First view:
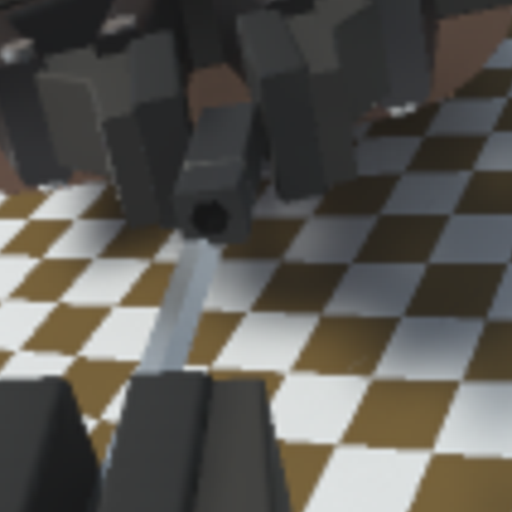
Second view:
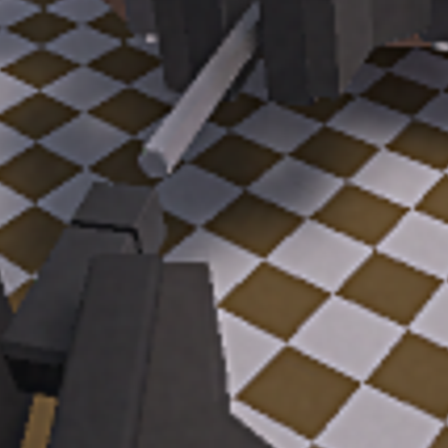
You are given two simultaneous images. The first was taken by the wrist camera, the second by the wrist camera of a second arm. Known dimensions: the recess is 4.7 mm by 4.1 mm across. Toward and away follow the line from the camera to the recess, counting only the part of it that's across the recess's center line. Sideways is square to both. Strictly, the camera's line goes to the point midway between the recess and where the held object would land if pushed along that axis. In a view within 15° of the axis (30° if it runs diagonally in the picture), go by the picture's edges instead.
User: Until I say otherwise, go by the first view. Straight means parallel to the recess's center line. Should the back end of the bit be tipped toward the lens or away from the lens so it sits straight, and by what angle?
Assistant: Toward the lens, 4°
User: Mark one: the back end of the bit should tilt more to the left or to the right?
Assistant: right
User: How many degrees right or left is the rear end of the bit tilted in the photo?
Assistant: 3° left.
